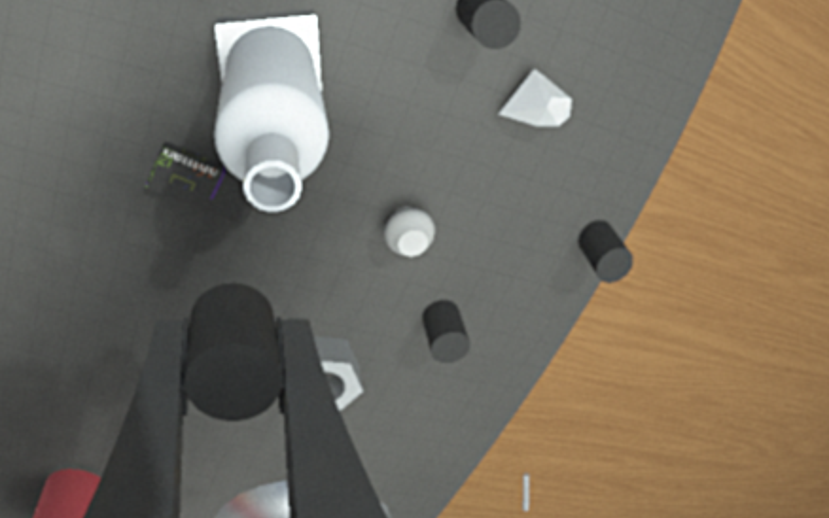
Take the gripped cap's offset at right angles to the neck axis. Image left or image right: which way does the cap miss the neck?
Image left
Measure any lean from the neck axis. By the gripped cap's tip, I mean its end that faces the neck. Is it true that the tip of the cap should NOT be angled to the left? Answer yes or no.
yes
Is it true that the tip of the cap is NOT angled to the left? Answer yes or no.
no
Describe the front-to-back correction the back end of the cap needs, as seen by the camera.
Leaning away from the camera
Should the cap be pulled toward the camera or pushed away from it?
pulled
